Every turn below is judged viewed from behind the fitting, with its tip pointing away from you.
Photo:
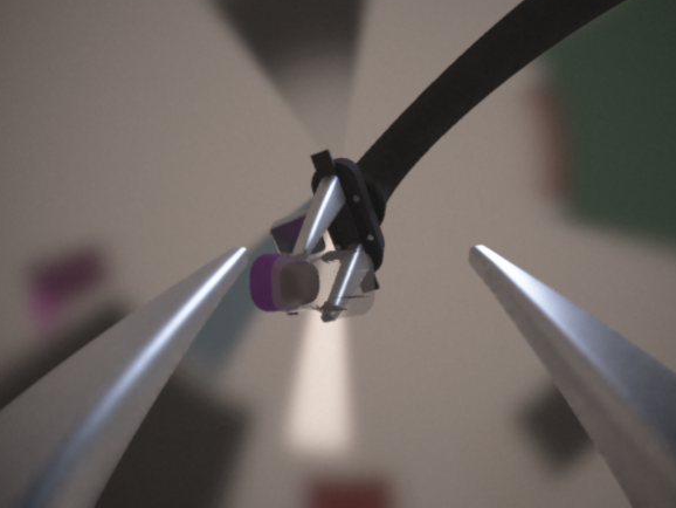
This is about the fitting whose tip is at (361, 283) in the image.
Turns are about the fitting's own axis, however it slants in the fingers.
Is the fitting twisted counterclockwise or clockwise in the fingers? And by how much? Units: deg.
28 degrees counterclockwise
